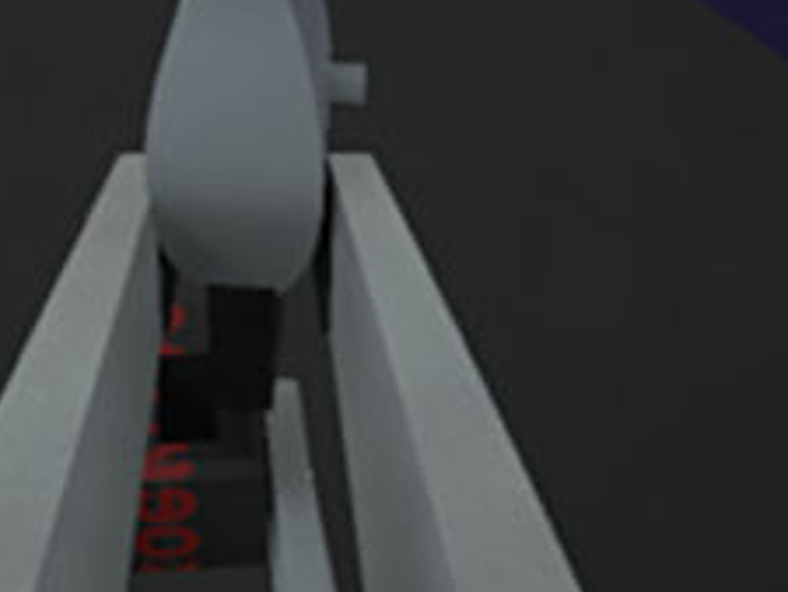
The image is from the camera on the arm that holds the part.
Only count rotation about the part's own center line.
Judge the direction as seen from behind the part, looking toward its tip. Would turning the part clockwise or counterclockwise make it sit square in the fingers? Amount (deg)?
counterclockwise, 6°

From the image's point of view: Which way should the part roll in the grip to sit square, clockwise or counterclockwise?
counterclockwise

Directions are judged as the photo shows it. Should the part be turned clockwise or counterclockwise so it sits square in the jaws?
counterclockwise

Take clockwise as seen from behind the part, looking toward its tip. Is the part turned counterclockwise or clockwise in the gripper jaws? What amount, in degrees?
clockwise, 6°
